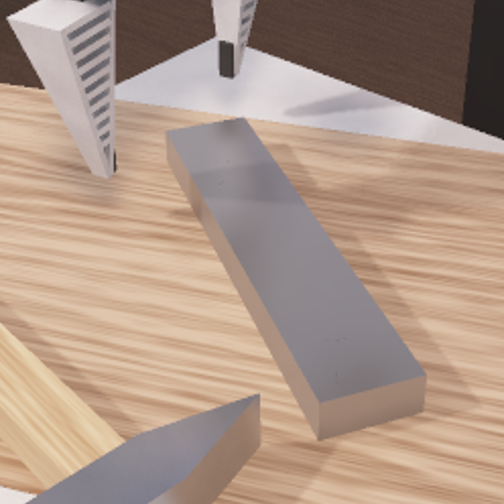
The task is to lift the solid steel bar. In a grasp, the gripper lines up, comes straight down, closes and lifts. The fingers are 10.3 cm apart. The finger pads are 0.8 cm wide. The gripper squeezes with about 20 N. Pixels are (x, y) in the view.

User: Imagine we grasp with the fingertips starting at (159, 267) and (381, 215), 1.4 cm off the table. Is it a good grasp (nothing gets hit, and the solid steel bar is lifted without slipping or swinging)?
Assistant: Yes
